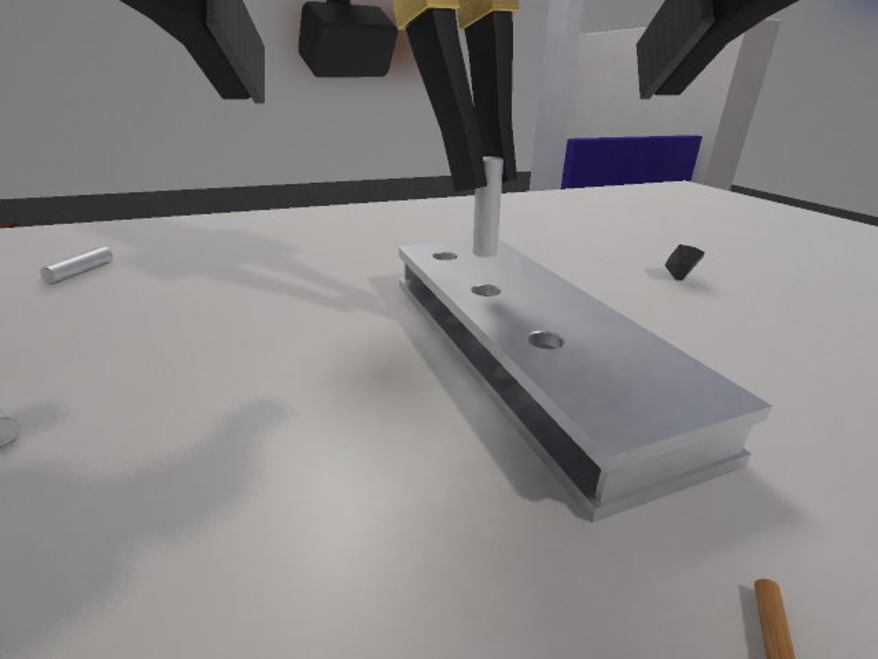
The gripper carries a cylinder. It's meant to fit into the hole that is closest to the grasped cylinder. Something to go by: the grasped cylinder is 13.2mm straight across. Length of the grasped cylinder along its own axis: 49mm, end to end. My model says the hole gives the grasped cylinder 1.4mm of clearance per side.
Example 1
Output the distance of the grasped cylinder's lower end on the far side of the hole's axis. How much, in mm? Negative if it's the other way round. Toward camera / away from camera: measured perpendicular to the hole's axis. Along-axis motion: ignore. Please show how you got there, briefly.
Tip at (484, 254), hole at (485, 290)
Gap along the axis ≈ 22.0 mm
Pushed straight in, it lands at (482, 292)
Its miss has a component of 2.2 px nearer to the camera
Scale that way ≈ 0.71 px/mm
Offset = 2.2 / 0.71 = 3.1 mm
Answer: -3.1
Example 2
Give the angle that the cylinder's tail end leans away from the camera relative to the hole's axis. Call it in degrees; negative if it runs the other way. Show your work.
If it were straight, the cylinder would be seen about 71° from end-on
It's seen about 72° from end-on
Its tail end leans 72 - 71 = 1° further from the camera, so its tip points nearer to the camera
Answer: 1
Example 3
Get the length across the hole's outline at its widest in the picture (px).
28 px
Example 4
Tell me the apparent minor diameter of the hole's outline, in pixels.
11 px
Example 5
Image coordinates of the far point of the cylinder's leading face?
(485, 250)
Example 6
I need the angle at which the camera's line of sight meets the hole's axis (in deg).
67°
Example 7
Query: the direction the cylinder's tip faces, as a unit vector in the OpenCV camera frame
[0.00, 0.89, 0.46]
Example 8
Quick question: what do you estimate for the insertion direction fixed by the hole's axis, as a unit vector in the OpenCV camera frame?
[-0.02, 0.88, 0.47]
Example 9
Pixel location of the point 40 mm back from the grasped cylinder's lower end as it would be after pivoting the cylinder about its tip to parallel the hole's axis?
(490, 176)
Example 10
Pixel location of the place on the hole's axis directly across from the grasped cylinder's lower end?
(488, 252)
